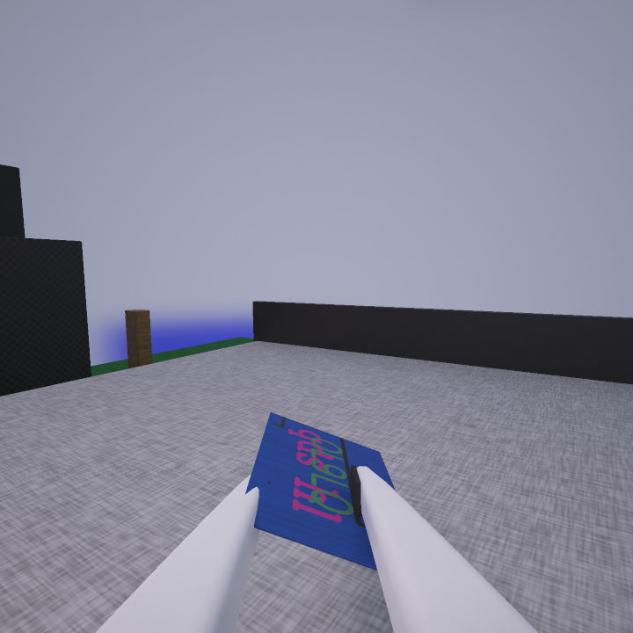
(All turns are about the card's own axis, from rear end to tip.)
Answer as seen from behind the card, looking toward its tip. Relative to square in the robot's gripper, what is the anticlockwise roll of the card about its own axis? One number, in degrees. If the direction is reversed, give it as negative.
-21

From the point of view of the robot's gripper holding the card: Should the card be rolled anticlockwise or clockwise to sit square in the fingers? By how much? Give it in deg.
21° anticlockwise

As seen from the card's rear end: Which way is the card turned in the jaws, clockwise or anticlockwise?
Clockwise
